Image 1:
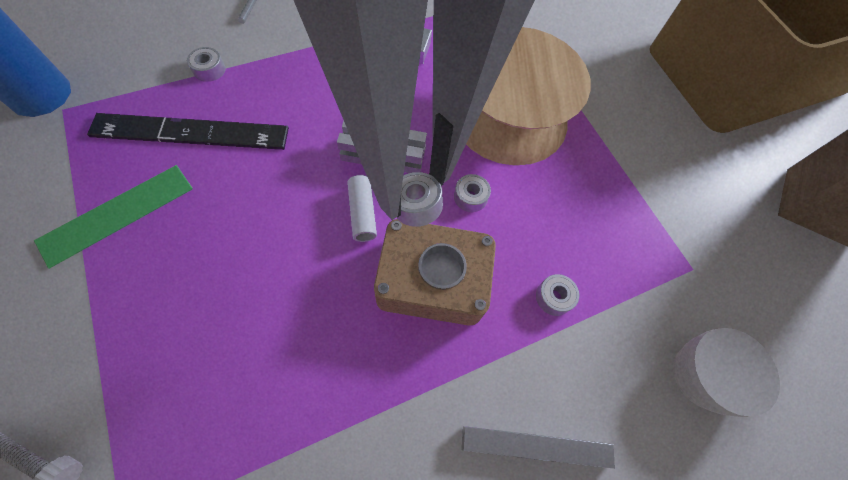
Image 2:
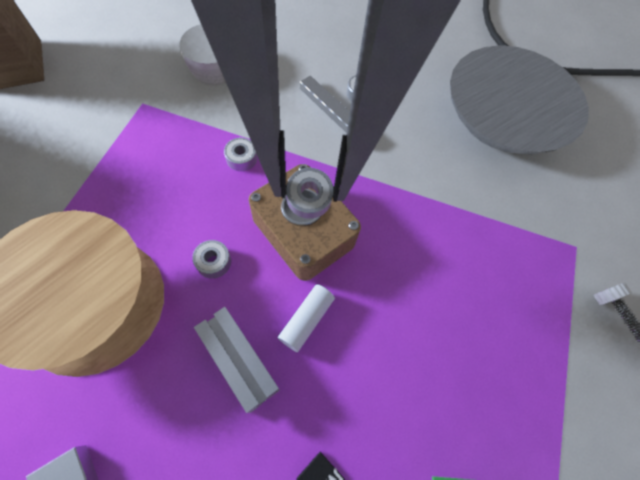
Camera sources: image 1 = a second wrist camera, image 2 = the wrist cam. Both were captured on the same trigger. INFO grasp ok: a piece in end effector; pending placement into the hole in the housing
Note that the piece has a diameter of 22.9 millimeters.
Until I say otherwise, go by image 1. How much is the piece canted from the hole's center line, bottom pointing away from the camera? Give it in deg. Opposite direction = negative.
-7
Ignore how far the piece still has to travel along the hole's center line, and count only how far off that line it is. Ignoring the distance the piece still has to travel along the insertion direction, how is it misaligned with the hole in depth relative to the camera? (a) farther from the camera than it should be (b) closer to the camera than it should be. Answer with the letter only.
a
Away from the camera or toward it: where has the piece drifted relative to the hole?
Away from it
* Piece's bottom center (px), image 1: (417, 205)
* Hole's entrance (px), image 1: (442, 265)
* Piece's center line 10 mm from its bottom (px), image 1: (415, 192)
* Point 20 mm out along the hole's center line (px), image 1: (446, 250)
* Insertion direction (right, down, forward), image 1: [-0.06, 0.39, 0.92]
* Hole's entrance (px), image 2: (302, 205)
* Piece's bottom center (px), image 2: (309, 196)
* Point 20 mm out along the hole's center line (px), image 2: (302, 188)
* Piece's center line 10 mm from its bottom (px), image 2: (309, 190)
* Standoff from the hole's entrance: 44.0 mm
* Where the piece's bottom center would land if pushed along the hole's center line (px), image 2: (307, 233)
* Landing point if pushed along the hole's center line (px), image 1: (414, 244)
